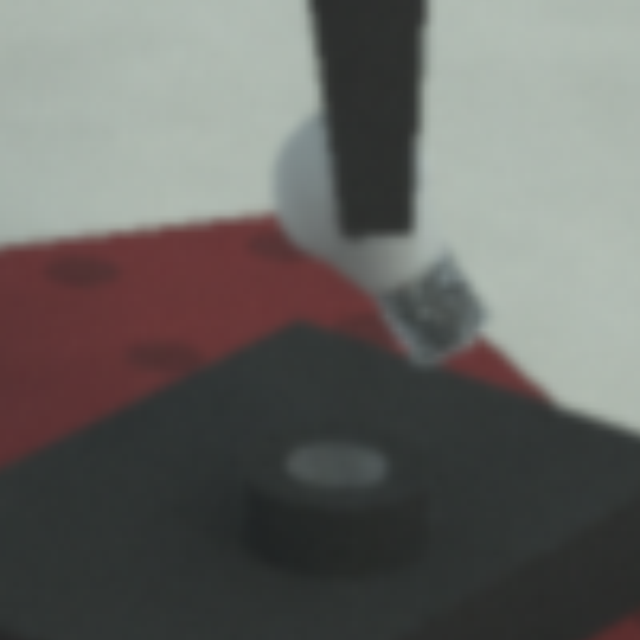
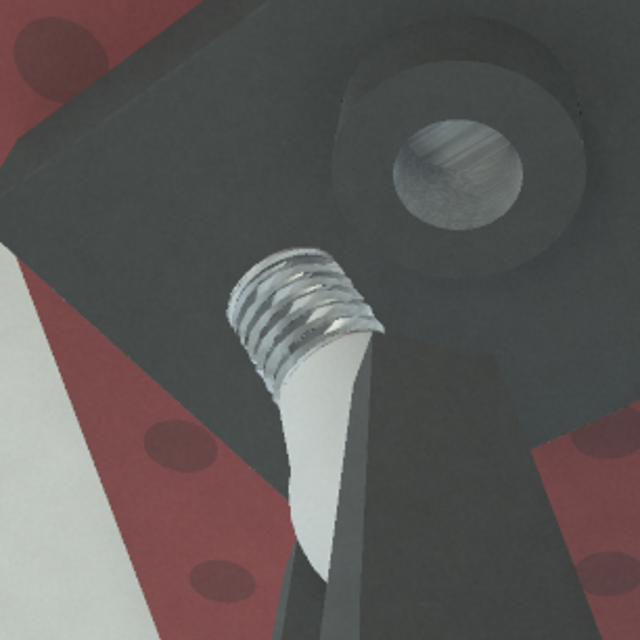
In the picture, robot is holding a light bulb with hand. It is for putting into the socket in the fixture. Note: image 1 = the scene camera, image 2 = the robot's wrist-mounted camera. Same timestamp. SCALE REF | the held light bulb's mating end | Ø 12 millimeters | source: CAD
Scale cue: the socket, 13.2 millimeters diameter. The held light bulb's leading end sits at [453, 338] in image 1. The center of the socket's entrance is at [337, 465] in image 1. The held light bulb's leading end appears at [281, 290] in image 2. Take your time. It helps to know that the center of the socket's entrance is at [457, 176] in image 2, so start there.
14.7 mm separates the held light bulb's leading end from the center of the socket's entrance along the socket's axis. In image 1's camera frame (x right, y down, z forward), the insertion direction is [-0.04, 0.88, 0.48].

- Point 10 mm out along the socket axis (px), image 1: [340, 394]
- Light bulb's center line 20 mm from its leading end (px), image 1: [371, 216]
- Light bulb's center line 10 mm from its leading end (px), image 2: [329, 364]
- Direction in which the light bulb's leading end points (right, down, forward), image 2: [-0.48, -0.68, 0.55]
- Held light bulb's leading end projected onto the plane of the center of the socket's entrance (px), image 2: [300, 205]
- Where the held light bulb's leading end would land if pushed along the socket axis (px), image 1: [446, 441]

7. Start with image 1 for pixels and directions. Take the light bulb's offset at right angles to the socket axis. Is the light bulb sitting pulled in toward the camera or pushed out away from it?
Pushed out away from the camera, 9.2 mm.

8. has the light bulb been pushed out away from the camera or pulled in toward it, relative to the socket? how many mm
pushed out away from the camera, 9.2 mm

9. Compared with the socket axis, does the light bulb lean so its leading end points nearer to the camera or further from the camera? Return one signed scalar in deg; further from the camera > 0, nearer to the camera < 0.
-1
